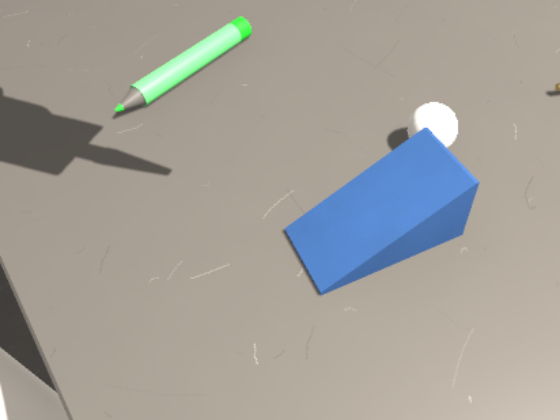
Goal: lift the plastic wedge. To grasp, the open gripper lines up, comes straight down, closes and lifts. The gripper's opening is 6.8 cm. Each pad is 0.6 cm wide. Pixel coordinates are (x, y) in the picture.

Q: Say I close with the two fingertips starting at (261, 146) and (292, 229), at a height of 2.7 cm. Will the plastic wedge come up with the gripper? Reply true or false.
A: false
